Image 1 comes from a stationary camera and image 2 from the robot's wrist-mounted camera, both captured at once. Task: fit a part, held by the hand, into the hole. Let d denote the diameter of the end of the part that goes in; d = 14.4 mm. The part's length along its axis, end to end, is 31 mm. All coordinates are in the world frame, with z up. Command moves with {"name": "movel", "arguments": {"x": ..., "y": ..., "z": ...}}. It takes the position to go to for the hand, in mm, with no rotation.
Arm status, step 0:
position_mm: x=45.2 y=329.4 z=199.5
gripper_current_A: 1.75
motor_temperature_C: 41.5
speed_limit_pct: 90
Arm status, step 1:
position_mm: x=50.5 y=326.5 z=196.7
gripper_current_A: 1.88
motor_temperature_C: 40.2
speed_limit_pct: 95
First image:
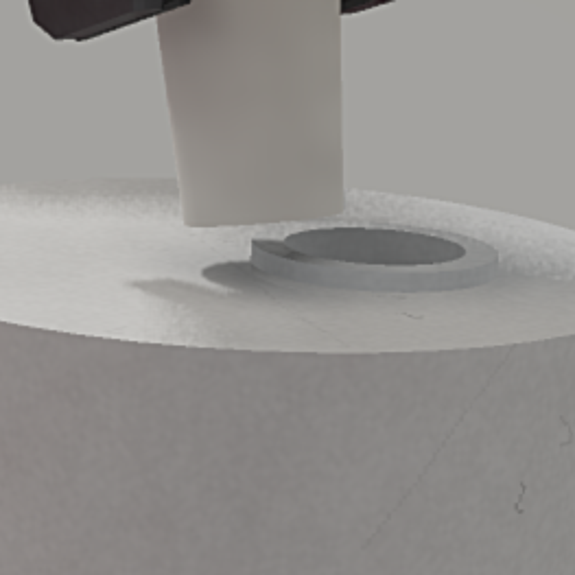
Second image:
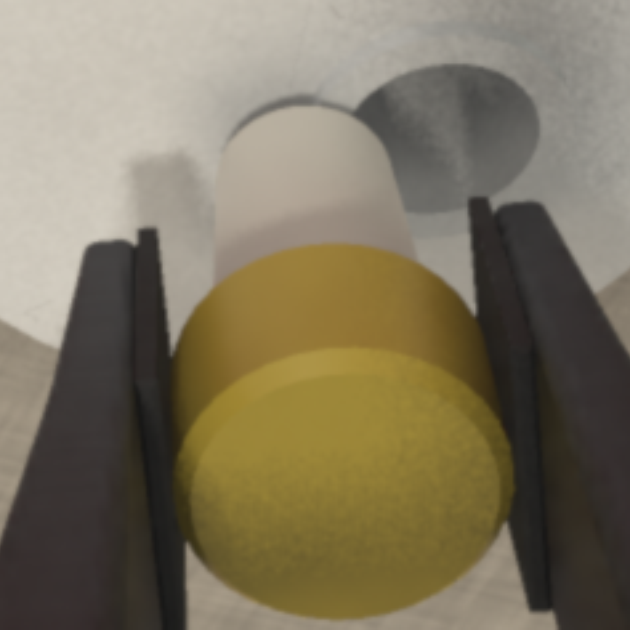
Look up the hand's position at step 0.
x=45.2 y=329.4 z=199.5

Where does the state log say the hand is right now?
x=50.5 y=326.5 z=196.7

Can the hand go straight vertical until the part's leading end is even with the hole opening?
{"name": "movel", "arguments": {"x": 50.5, "y": 326.5, "z": 194.0}}
